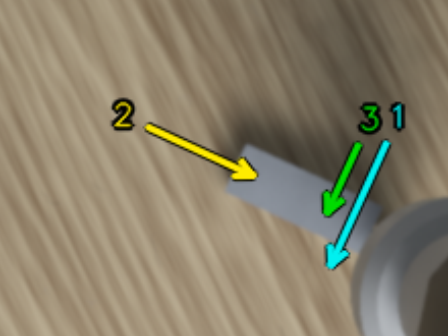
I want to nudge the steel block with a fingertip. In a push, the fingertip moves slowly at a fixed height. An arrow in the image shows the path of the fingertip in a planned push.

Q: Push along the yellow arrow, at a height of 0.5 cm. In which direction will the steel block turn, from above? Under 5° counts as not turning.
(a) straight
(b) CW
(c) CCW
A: a
